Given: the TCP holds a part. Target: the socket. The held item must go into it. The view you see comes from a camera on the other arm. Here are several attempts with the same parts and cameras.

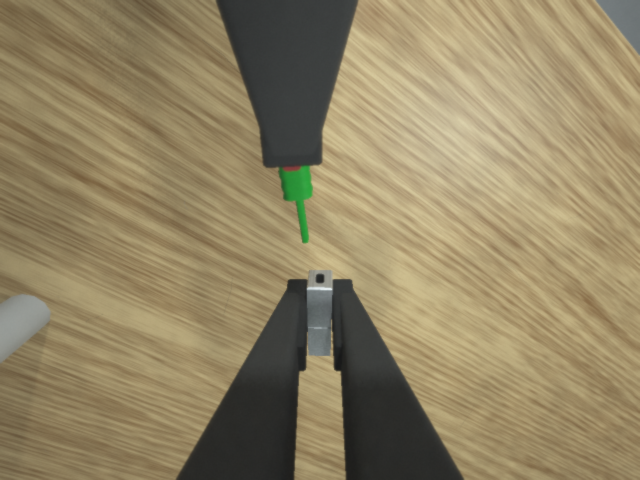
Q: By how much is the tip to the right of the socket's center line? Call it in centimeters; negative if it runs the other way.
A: -0.38

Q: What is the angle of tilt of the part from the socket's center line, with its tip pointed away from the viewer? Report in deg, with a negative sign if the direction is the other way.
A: 4
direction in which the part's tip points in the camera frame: [0.10, 0.82, 0.56]

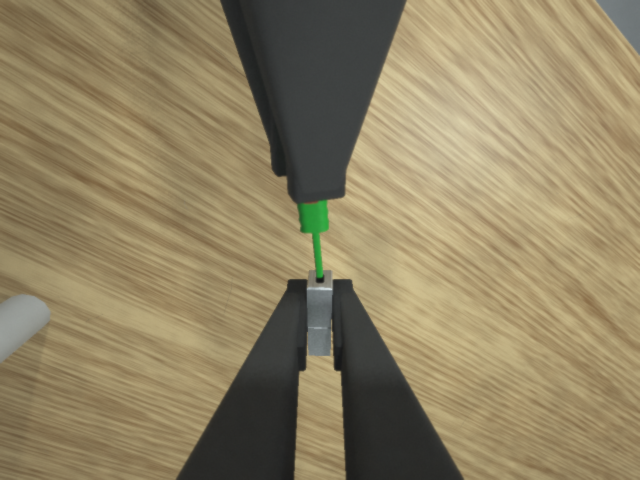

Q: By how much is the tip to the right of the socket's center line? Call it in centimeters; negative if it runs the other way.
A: -0.01

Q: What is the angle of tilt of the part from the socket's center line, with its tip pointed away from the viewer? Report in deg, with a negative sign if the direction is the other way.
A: -5
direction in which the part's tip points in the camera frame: [0.08, 0.90, 0.42]
